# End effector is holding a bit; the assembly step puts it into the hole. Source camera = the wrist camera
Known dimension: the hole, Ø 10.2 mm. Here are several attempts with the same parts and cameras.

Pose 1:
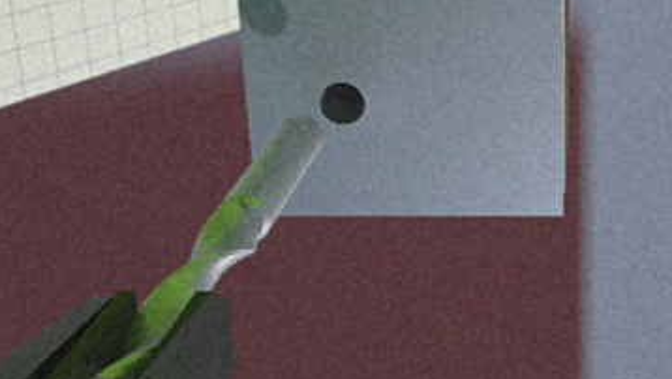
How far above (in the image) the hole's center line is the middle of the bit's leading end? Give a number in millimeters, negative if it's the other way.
-1.3
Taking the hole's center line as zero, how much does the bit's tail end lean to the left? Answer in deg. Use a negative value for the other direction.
0.0
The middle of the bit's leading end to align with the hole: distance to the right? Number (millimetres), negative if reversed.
4.9

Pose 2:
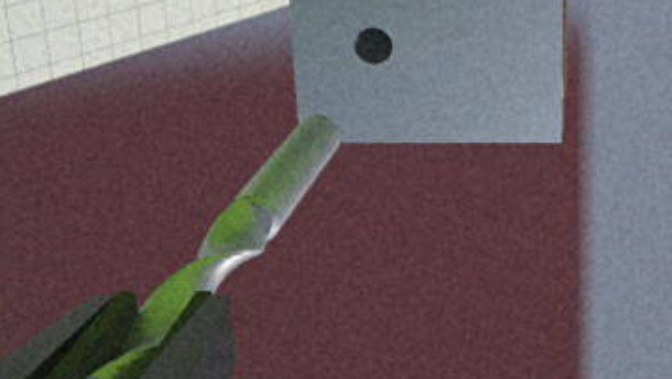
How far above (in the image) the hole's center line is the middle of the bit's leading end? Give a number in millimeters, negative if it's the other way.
-2.4
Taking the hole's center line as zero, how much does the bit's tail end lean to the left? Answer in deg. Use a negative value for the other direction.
3.0
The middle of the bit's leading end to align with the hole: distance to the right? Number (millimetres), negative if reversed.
0.5

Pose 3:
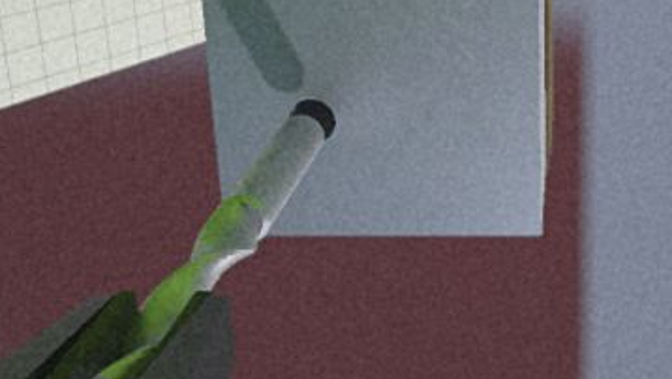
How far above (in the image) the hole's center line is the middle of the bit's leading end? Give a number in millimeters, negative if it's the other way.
0.0
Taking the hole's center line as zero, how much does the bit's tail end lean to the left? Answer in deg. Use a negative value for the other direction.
0.0
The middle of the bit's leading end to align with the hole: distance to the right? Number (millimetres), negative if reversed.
0.0
